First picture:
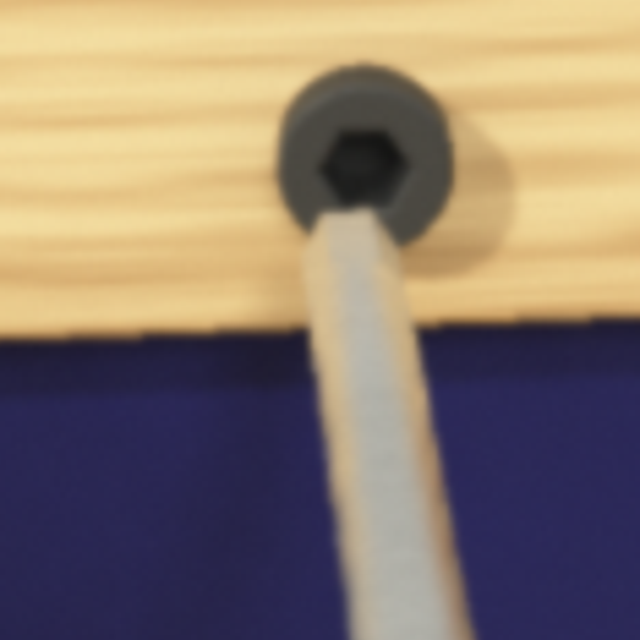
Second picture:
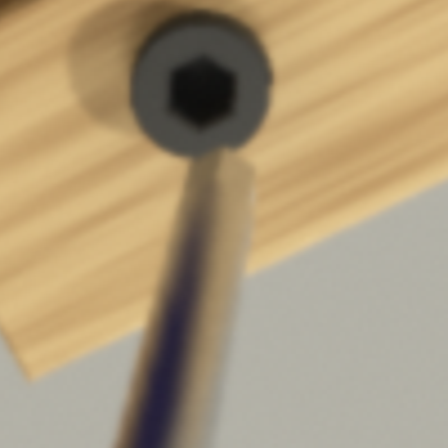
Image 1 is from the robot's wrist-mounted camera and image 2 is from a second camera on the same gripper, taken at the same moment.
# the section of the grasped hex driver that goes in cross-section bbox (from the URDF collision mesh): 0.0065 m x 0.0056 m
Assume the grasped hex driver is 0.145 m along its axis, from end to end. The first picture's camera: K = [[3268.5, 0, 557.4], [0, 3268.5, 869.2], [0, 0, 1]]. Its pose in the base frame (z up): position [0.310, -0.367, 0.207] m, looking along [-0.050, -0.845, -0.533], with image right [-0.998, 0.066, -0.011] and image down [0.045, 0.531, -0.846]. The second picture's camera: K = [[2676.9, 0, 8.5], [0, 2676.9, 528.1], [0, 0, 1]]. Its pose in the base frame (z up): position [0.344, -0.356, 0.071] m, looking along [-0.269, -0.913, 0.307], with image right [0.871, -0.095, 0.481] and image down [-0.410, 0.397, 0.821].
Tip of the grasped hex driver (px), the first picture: (349, 250)
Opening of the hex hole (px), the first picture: (365, 172)
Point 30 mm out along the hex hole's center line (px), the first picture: (373, 332)
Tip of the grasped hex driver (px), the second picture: (222, 181)
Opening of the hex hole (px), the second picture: (200, 92)
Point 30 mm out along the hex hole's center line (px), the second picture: (189, 183)
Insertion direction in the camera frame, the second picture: [0.10, -0.40, 0.91]
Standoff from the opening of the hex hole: 22.7 mm
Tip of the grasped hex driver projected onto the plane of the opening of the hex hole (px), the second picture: (227, 113)
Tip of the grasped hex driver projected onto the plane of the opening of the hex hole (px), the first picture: (345, 135)

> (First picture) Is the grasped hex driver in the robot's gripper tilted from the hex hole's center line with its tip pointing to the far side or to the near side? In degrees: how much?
0 deg

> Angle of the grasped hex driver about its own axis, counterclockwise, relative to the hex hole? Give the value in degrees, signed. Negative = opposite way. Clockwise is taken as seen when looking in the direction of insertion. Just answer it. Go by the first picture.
0

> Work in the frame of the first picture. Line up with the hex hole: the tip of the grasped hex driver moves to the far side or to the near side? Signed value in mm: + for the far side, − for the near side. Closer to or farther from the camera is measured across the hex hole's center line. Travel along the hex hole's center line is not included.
2.9

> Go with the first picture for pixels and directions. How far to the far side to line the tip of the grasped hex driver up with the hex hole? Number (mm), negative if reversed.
2.9

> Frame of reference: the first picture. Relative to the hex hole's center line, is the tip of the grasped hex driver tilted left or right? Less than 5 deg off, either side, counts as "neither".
neither
